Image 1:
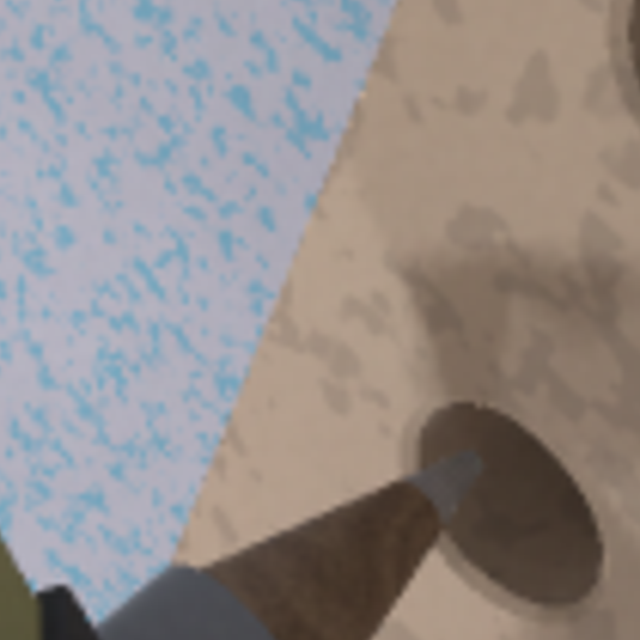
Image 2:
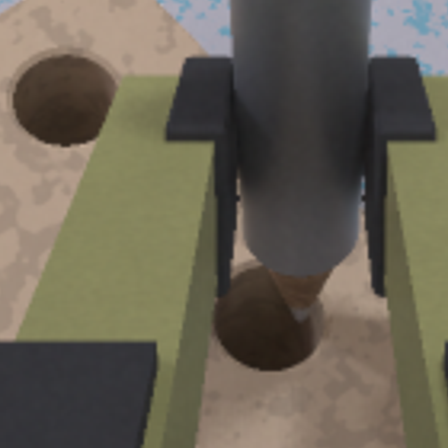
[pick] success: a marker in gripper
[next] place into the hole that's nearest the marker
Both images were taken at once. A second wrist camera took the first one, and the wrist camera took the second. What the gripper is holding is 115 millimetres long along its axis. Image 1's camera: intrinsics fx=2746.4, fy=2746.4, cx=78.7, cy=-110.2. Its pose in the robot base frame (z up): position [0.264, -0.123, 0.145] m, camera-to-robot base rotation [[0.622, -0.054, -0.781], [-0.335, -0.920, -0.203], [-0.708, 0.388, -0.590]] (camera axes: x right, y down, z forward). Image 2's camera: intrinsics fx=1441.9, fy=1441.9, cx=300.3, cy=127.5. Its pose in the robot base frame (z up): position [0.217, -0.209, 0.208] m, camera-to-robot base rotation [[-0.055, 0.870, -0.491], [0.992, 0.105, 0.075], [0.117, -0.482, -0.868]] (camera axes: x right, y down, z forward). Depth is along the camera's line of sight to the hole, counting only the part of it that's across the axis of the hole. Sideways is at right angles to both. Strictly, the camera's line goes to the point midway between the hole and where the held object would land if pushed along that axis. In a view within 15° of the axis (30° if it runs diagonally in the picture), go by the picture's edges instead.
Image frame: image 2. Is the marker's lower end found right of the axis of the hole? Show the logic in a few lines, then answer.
Leading end at [300, 316], hole at [269, 315]
Gap along the axis ≈ 0.3 mm
Pushed straight in, it lands at [300, 317]
Its miss has a component of 30.0 px right
Scale that way ≈ 8.32 px/mm
Offset = 30.0 / 8.32 = 3.6 mm
So: Yes
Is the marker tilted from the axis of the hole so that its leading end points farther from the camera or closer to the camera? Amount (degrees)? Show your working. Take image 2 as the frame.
If it were straight, the marker would be seen about 23° from end-on
It's seen about 31° from end-on
Its tail end leans 31 - 23 = 8° farther from the camera, so its leading end points closer to the camera
So: Closer, 8°
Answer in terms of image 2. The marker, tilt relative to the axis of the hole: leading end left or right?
Right
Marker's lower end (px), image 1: [475, 458]
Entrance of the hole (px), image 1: [499, 511]
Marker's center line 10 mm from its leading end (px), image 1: [354, 562]
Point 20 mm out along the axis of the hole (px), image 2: [288, 246]
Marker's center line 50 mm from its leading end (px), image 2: [300, 35]
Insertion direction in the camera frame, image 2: [-0.12, 0.48, 0.87]
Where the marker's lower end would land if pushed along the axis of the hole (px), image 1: [478, 456]
